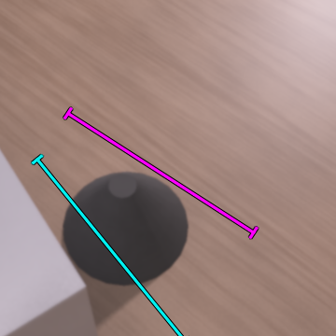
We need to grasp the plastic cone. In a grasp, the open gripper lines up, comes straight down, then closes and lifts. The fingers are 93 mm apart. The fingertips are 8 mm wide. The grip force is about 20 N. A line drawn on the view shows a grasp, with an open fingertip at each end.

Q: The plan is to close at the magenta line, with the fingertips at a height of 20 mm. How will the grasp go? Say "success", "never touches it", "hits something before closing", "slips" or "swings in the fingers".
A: never touches it
